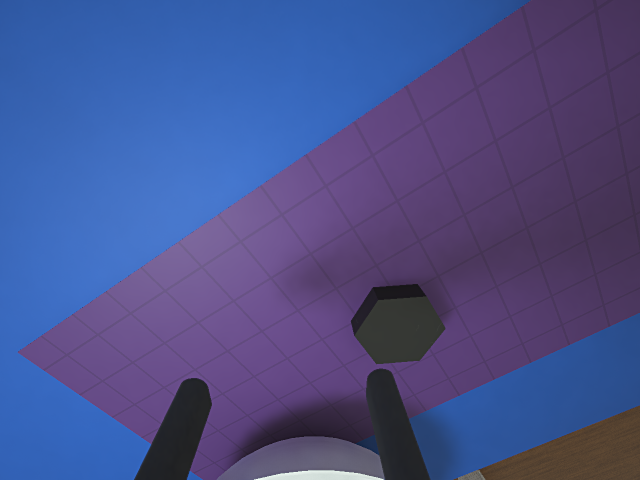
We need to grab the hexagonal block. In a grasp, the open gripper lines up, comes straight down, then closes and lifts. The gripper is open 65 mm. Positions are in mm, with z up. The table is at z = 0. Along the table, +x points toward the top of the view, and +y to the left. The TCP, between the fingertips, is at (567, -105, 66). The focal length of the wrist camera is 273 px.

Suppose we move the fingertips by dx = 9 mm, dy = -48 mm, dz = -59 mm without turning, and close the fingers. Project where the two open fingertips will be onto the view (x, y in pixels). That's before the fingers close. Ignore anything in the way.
(319, 292) and (423, 288)

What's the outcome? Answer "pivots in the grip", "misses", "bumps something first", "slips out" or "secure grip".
bumps something first

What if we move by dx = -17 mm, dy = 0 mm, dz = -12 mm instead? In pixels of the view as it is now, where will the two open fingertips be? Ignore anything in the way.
(224, 394) and (358, 387)

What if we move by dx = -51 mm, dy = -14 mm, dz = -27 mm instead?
(262, 413) and (373, 406)

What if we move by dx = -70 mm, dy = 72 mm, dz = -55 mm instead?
(144, 399) and (240, 394)

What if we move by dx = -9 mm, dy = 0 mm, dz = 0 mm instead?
(213, 407) and (364, 399)

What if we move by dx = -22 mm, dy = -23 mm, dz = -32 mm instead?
(276, 368) and (391, 362)

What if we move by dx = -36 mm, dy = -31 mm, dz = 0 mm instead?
(290, 445) and (425, 437)

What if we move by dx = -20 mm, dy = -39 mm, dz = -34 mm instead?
(305, 361) and (418, 355)

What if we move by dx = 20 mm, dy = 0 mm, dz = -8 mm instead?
(210, 340) and (364, 333)
